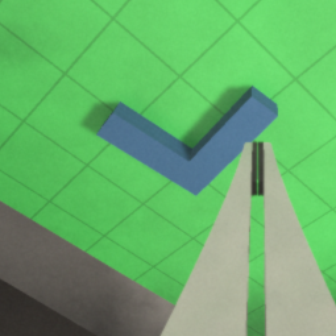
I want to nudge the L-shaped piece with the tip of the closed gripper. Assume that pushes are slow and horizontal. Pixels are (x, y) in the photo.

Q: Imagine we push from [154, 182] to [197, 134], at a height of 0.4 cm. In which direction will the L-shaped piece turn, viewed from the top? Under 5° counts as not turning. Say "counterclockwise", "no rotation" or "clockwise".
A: no rotation
